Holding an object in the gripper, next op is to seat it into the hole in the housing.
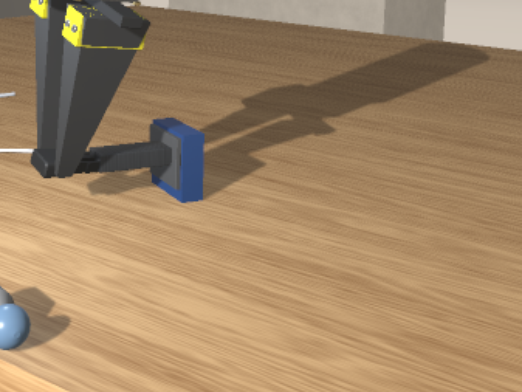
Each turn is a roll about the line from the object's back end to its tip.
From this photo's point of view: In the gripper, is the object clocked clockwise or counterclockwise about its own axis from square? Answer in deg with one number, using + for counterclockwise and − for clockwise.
0

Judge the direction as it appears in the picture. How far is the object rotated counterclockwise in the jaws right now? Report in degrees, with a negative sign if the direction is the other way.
0

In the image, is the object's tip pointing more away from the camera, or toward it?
Away
